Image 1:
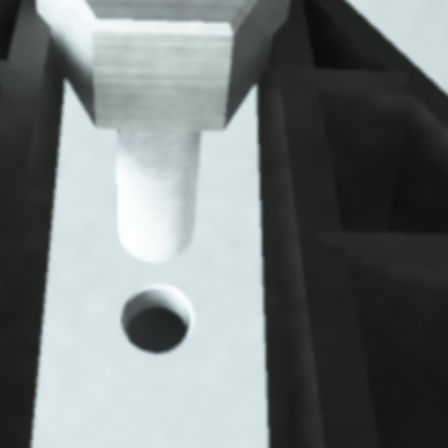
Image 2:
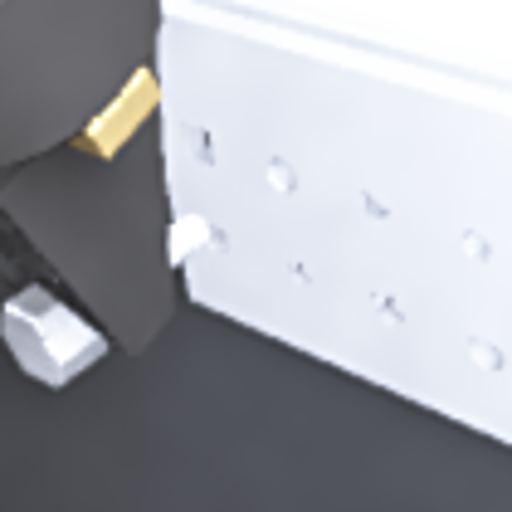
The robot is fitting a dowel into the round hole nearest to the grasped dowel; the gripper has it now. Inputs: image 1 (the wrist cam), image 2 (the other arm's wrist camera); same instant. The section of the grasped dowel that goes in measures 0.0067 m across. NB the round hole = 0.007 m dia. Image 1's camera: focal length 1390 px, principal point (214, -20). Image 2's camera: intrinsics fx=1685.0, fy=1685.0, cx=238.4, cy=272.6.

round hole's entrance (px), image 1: (157, 318)
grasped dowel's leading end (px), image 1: (156, 227)
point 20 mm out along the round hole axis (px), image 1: (159, 238)
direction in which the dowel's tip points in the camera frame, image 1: [-0.05, 0.60, 0.80]
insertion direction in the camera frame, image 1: [-0.04, 0.57, 0.82]
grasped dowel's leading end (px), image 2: (196, 229)
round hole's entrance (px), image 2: (281, 175)
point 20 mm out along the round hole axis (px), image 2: (210, 222)
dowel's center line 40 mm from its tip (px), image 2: (38, 340)
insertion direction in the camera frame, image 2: [0.70, -0.48, 0.53]
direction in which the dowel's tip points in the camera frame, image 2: [0.69, -0.51, 0.51]
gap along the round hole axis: 24.0 mm
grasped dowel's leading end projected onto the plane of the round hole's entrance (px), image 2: (282, 172)
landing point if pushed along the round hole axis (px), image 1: (154, 325)

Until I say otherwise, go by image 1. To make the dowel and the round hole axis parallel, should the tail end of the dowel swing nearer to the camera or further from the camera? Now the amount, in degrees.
nearer, 1.9 degrees

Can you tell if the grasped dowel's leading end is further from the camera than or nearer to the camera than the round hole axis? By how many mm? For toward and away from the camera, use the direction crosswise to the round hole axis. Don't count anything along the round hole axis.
nearer, 0.7 mm

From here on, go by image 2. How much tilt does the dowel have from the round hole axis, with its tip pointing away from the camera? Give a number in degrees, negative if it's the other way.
-1.3
